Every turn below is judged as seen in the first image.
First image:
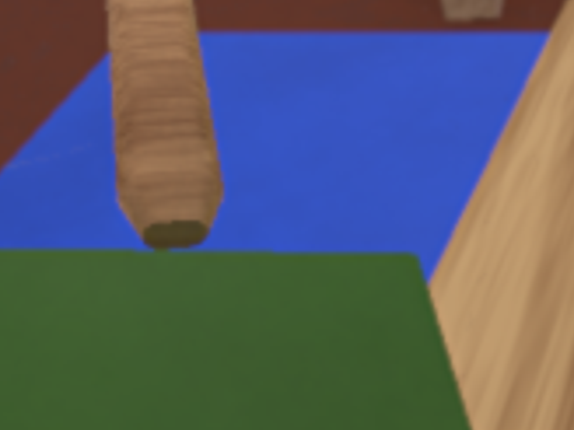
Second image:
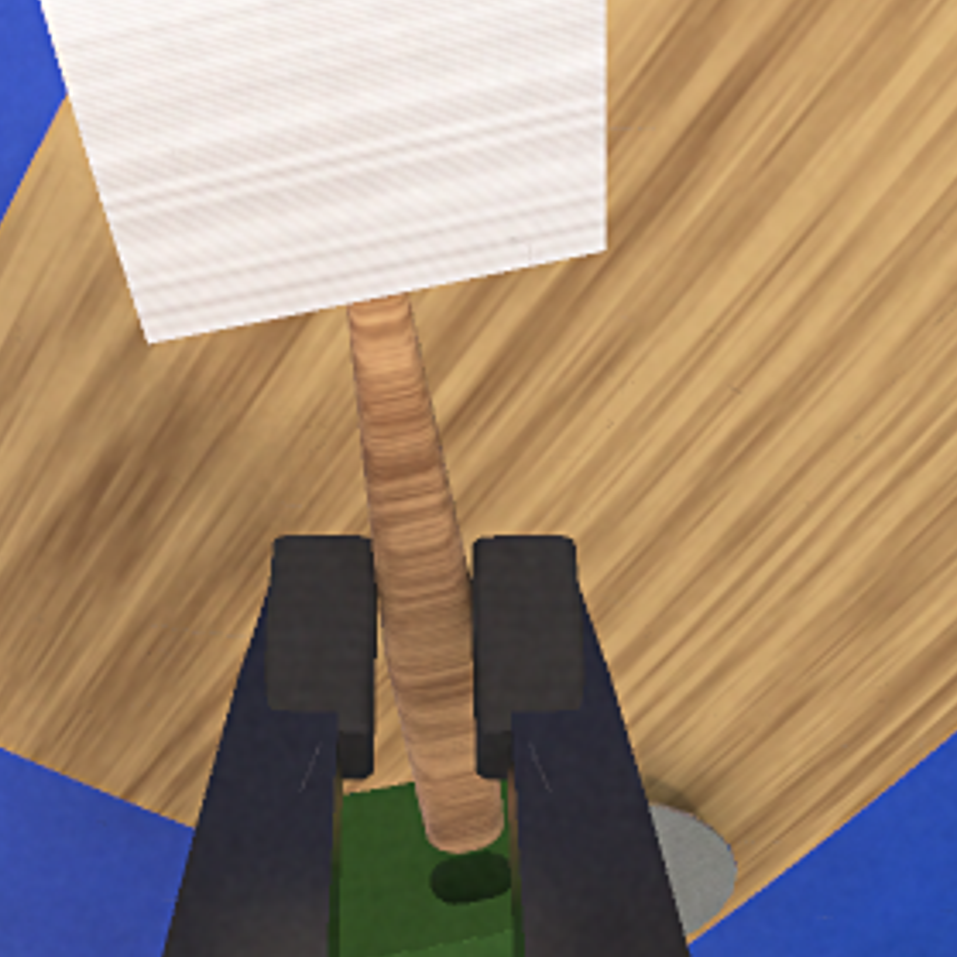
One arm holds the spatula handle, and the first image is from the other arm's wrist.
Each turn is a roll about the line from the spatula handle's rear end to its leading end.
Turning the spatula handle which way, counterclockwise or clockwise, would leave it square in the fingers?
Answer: counterclockwise
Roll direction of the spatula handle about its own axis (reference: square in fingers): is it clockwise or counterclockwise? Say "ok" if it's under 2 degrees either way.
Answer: clockwise
